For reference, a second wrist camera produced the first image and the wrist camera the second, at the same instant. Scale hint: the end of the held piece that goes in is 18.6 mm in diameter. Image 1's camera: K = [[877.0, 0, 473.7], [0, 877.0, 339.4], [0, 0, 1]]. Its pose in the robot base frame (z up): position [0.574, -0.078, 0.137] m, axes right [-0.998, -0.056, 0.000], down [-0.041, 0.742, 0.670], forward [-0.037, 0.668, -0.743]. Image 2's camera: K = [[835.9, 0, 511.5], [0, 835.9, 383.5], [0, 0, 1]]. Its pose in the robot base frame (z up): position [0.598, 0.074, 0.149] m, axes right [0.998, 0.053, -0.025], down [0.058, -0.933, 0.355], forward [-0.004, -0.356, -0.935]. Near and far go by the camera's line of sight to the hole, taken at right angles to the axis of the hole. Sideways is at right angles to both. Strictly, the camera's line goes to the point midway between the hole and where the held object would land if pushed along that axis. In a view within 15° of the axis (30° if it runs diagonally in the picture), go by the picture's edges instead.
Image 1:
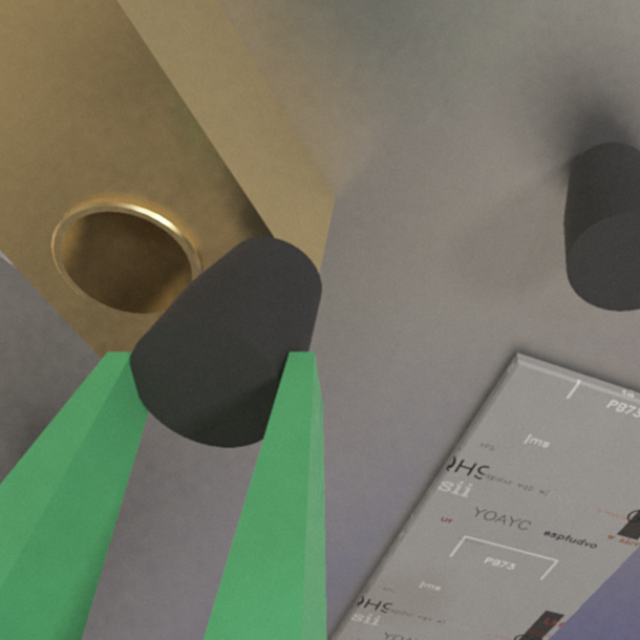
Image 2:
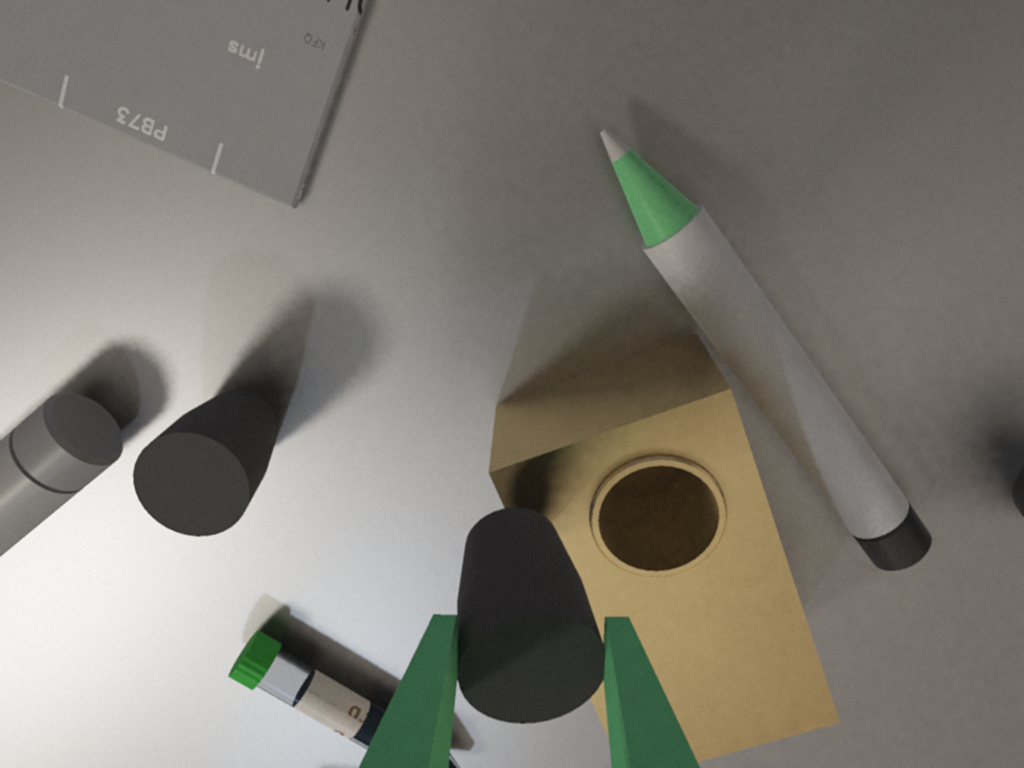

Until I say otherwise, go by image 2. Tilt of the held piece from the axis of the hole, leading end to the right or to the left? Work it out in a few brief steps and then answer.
Leading end at (511,545)
20 mm back along its center line: (527,639)
If it were straight, that would be at (508,625)
The difference has a component of 16.9 px to the right
At about 7.37 px/mm, that's 16.9 / 7.37 = 2.3 mm
Its back end leans asin(2.3 / 20) = 7° that way, so its leading end points to the left
Answer: Left
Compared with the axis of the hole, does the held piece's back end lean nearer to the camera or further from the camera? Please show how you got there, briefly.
Leading end at (511,545)
20 mm back along its center line: (527,639)
If it were straight, that would be at (508,625)
The difference has a component of 17.0 px further from the camera
At about 6.17 px/mm, that's 17.0 / 6.17 = 2.8 mm
Its back end leans asin(2.8 / 20) = 8° that way, so its leading end points nearer to the camera
Answer: Further
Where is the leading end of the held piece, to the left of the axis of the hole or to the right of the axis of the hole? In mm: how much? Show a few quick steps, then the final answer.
Leading end at (511,545), hole at (658,519)
Gap along the axis ≈ 5.9 mm
Pushed straight in, it lands at (512,526)
Its miss has a component of 145.7 px to the left
Scale that way ≈ 6.16 px/mm
Offset = 145.7 / 6.16 = 23.7 mm
Answer: Left, 23.7 mm
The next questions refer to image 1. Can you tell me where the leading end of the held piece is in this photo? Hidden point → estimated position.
(273,281)
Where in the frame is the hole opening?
(126,265)
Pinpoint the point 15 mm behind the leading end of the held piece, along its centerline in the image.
(237,338)
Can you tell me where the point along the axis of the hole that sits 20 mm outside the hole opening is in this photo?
(83,353)
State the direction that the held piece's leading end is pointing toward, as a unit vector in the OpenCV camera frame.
[0.13, -0.57, 0.81]
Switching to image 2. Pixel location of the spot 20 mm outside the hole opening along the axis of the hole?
(678,592)
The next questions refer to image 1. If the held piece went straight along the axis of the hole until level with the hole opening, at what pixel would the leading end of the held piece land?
(279,257)
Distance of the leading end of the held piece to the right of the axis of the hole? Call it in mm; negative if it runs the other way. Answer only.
20.4
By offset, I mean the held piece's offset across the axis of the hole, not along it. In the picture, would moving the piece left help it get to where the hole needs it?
Yes
